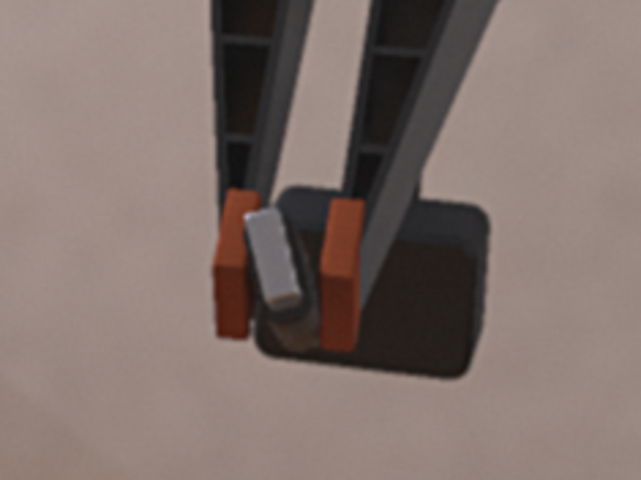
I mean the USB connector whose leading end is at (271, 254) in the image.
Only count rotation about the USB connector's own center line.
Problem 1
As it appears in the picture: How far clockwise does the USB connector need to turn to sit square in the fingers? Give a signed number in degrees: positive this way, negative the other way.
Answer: +20

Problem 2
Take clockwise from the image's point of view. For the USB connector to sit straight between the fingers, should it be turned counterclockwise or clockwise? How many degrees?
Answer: clockwise, 20 degrees

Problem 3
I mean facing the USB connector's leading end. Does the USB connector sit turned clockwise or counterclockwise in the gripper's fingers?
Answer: counterclockwise
